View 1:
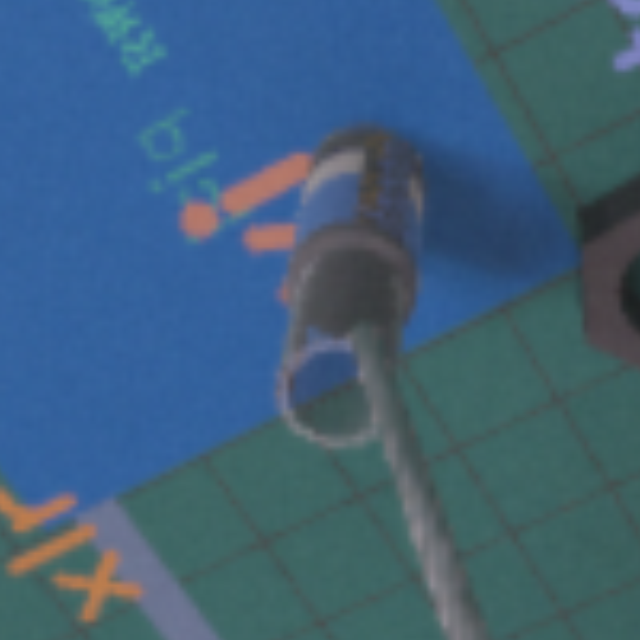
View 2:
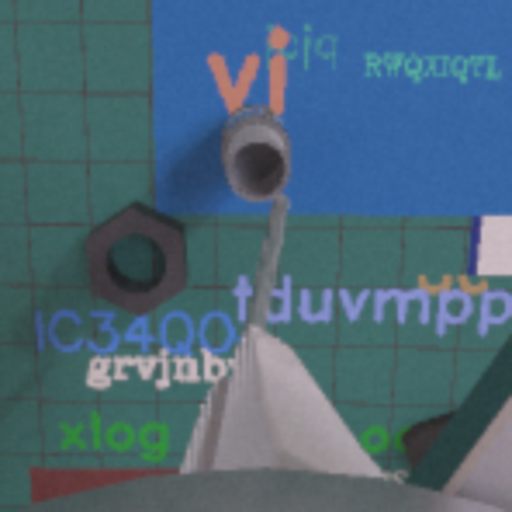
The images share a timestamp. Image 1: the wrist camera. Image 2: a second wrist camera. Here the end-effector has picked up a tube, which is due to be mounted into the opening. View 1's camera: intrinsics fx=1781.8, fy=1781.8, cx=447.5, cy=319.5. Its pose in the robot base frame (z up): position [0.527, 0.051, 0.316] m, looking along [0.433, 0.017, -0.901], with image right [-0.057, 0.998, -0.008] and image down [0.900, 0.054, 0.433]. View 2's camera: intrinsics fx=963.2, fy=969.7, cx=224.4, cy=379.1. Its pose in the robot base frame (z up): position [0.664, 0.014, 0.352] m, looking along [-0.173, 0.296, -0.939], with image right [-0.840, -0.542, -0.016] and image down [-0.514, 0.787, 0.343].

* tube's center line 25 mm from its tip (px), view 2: x=273, y=238
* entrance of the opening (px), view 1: x=337, y=394

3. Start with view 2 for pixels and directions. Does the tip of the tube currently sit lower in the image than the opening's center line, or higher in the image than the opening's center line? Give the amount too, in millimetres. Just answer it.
8.0 mm lower

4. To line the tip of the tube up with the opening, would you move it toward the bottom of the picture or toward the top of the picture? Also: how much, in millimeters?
8.0 mm up
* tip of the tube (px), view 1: x=364, y=337
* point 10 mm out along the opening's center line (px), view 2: x=258, y=175
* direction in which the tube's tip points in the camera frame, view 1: [-0.19, -0.43, 0.88]
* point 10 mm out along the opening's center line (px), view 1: x=332, y=430

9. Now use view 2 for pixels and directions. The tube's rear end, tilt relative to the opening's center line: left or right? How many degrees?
6.1° left

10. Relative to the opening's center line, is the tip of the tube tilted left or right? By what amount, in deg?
6.1° right

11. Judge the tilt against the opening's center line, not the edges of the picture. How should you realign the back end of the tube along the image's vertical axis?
Tilt it up

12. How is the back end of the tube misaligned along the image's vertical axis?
Tilted down
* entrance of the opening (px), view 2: x=258, y=169

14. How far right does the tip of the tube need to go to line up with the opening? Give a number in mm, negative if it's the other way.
-6.0

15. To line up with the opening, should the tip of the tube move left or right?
left
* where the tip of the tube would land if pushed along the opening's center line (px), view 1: x=365, y=334
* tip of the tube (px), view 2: x=281, y=201
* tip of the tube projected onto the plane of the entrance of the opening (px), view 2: x=280, y=201
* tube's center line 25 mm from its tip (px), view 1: x=396, y=428
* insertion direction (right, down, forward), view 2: [0.02, -0.34, 0.94]

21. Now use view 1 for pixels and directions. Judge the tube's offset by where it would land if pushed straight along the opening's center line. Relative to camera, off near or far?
Near

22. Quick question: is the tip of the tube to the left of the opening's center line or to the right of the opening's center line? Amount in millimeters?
2.7 mm right

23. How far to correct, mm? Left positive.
2.7 mm

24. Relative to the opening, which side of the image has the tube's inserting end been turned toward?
Left
